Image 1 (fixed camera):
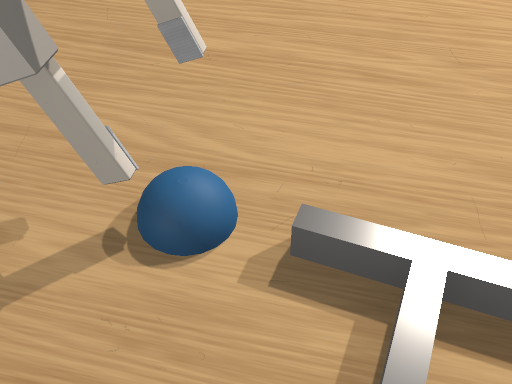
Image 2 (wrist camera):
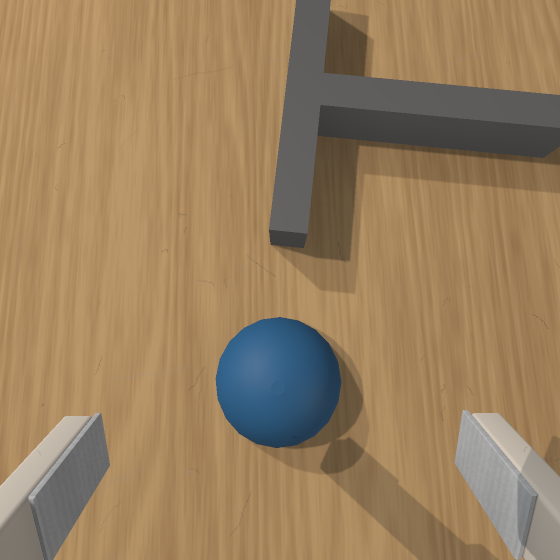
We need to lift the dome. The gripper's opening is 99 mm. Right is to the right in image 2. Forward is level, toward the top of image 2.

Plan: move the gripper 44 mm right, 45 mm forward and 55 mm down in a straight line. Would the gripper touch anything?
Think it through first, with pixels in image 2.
Path of the gripper's tip: [281, 437] to [376, 301]
Height above the table: 88 mm to 33 mm
Nothing is in the way.
Answer: No
